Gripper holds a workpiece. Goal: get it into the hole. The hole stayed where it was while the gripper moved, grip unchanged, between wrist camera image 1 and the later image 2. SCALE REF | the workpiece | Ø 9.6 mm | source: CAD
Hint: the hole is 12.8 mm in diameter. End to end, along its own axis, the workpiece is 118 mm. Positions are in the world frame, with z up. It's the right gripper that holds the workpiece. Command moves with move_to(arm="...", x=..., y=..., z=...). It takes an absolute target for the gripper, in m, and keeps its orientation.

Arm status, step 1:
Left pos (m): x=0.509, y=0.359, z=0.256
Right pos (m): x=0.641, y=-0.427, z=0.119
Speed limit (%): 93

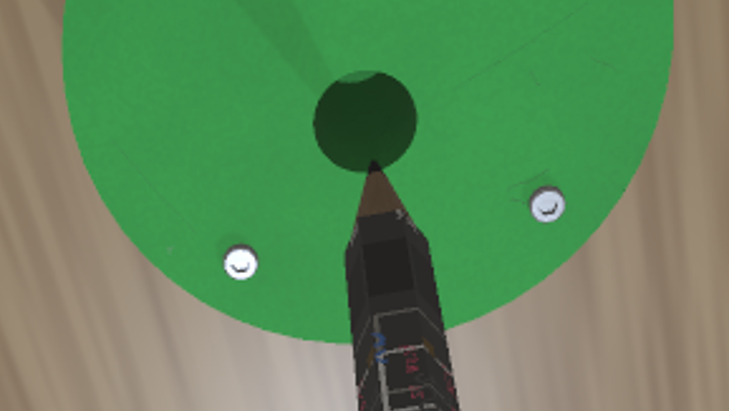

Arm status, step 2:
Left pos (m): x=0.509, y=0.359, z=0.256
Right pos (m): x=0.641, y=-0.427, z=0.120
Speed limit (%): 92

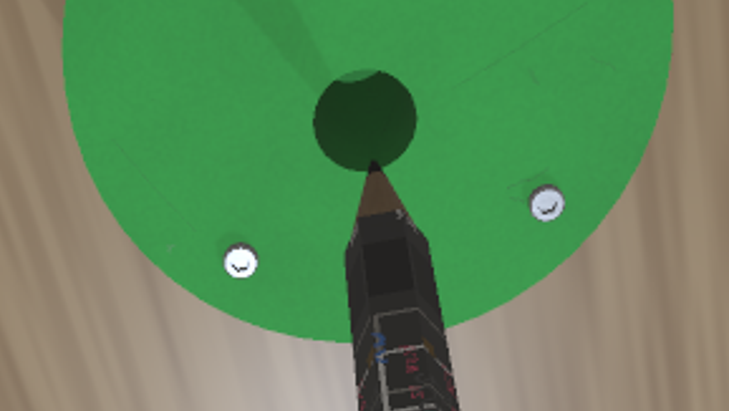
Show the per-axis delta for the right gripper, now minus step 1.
x=0.000, y=0.000, z=0.001

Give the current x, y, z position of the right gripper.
x=0.641, y=-0.427, z=0.120
